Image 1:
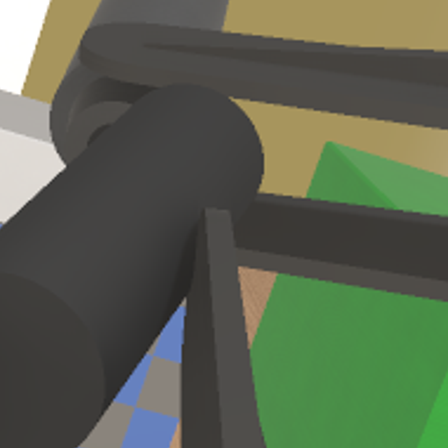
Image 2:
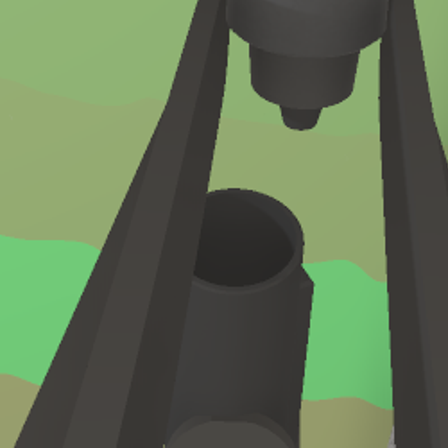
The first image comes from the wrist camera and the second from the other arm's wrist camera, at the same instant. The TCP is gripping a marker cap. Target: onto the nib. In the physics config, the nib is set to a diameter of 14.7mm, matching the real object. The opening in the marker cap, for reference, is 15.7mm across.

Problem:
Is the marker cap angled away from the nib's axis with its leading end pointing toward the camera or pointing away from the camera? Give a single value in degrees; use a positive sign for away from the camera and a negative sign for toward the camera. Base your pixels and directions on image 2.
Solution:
-11
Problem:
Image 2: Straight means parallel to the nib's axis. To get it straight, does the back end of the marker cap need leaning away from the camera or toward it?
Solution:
Toward the camera
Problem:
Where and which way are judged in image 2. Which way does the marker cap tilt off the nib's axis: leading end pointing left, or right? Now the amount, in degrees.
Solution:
Right, 1 degree
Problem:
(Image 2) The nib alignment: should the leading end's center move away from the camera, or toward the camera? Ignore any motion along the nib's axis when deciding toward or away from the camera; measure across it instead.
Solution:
Away
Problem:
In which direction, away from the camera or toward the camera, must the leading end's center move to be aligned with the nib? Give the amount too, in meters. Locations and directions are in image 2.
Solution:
Away, 0.0099 m
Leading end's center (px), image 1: (189, 157)
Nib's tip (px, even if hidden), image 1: (109, 167)
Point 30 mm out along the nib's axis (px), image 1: (72, 271)
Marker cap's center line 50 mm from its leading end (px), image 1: (32, 337)
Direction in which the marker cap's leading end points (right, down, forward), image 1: [0.31, -0.33, 0.89]
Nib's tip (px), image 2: (300, 121)
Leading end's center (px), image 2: (234, 237)
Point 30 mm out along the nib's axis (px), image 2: (288, 305)
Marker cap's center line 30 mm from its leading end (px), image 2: (227, 383)
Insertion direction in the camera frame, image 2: [0.06, -0.91, -0.41]
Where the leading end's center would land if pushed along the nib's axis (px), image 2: (237, 161)
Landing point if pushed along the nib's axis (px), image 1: (197, 123)
